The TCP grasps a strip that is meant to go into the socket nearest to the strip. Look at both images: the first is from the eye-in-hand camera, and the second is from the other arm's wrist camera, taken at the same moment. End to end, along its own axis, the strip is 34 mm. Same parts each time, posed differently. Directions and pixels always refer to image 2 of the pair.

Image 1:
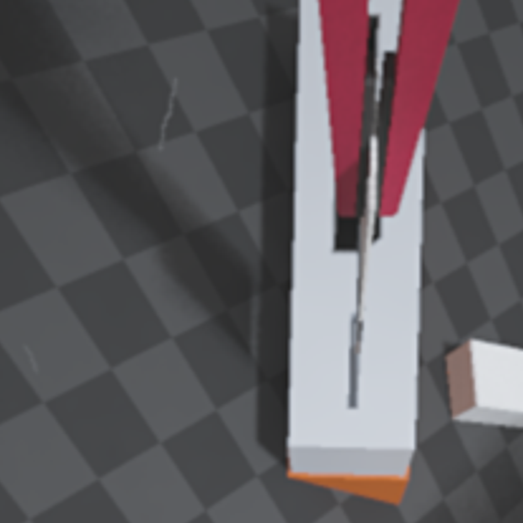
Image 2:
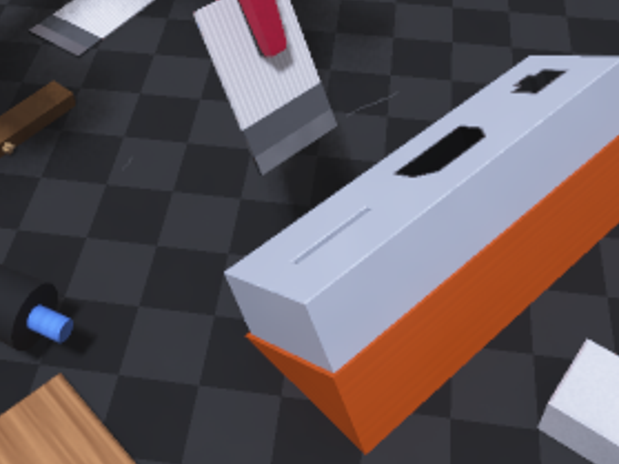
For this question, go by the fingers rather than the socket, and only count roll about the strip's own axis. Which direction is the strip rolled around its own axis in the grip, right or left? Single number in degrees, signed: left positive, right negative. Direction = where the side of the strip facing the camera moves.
0

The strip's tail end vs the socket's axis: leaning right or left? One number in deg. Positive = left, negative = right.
0

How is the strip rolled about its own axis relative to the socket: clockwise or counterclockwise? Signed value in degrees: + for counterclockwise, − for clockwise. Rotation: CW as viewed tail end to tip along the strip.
0

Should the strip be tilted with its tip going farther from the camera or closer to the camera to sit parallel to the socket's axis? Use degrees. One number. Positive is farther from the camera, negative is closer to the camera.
0
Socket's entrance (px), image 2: (332, 234)

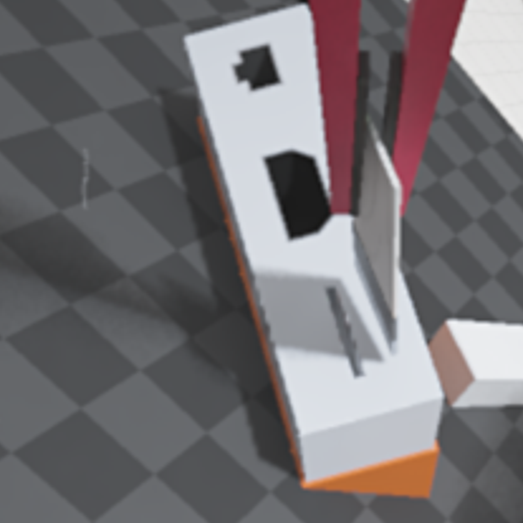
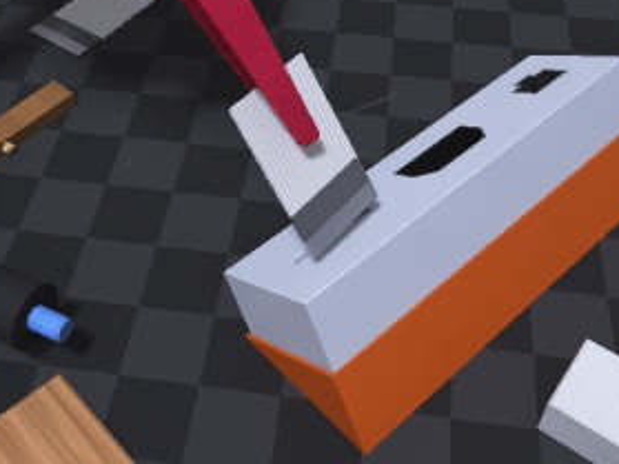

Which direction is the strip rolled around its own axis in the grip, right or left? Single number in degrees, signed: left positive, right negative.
-22

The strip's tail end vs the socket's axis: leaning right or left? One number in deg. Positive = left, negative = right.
+7

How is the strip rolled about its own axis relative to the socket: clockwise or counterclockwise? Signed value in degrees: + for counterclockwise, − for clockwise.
+5

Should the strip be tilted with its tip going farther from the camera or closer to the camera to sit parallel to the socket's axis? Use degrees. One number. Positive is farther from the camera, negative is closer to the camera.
+1
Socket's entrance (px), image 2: (332, 234)
